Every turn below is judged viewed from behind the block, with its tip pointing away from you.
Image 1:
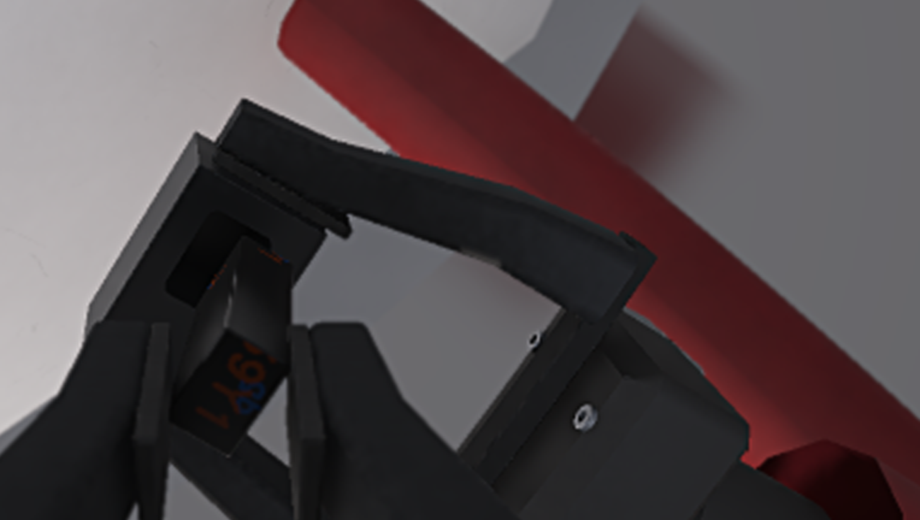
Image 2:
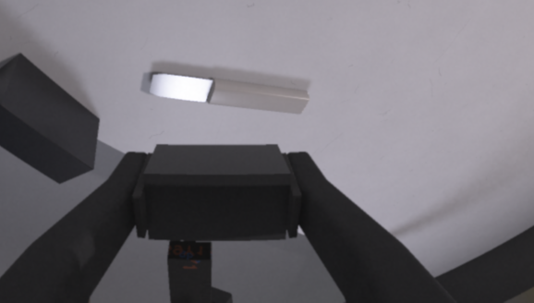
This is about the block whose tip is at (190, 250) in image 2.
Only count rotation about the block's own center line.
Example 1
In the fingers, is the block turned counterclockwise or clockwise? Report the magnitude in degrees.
clockwise, 32°
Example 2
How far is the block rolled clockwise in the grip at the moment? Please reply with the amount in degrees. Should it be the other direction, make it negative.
32
